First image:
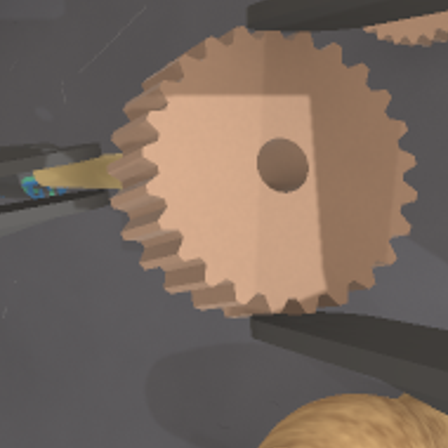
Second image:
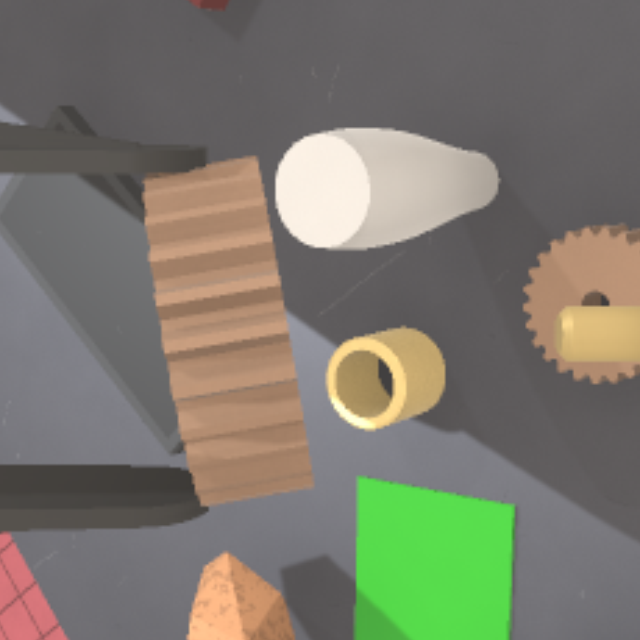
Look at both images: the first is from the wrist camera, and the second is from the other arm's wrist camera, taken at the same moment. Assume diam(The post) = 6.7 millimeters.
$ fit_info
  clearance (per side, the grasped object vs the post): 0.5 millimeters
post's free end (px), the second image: [558, 333]
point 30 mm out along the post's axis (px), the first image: [227, 170]
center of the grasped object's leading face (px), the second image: [285, 321]
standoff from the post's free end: 33.4 mm
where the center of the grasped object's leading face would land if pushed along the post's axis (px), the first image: [142, 179]
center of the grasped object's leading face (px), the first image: [237, 181]
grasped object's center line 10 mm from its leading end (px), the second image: [203, 336]
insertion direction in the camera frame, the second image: [1.00, 0.00, 0.01]
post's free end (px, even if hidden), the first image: [144, 171]
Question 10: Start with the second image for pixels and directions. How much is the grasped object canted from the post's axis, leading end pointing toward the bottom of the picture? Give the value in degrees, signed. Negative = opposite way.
-10
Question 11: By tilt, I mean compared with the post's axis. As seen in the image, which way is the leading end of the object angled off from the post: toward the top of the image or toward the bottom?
top
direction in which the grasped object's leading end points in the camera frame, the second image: [0.99, -0.17, 0.01]
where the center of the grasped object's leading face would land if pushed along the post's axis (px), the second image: [559, 321]
